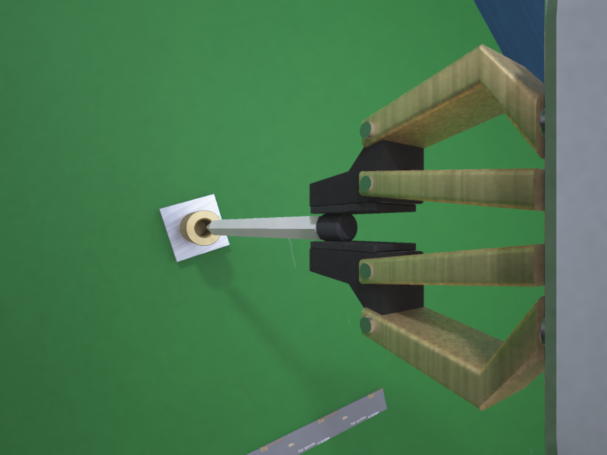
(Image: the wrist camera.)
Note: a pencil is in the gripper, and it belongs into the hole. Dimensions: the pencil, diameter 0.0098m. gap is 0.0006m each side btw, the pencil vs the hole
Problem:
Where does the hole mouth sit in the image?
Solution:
[204, 228]

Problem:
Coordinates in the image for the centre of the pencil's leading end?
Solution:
[206, 227]

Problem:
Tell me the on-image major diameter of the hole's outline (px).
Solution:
18

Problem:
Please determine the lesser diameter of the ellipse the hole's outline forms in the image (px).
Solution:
17

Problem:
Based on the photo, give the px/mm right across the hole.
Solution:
1.6

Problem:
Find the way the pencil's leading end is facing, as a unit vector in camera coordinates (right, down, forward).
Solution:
[-0.59, 0.00, 0.81]

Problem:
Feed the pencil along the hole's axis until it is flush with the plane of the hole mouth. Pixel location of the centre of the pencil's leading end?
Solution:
[204, 227]

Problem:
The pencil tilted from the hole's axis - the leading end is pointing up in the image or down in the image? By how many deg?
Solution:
0°

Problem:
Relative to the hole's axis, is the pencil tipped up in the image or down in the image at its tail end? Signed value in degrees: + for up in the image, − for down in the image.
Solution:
0

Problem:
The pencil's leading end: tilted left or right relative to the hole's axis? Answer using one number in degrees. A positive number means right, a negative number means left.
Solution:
-12

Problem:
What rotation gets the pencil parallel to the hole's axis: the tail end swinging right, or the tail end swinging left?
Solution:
left
